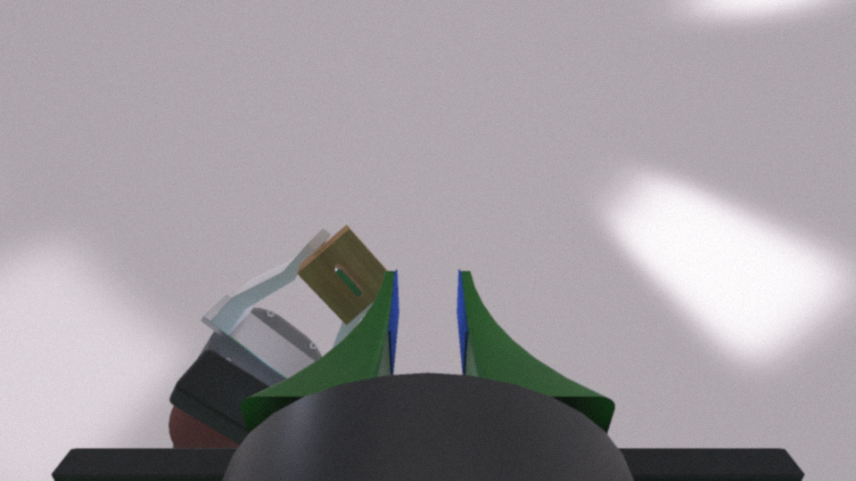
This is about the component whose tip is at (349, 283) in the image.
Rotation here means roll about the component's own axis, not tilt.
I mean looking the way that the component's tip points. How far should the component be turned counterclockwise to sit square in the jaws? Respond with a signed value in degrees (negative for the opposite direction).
-10
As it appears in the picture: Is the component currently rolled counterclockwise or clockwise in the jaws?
Clockwise
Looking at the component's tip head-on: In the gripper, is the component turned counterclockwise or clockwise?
Clockwise
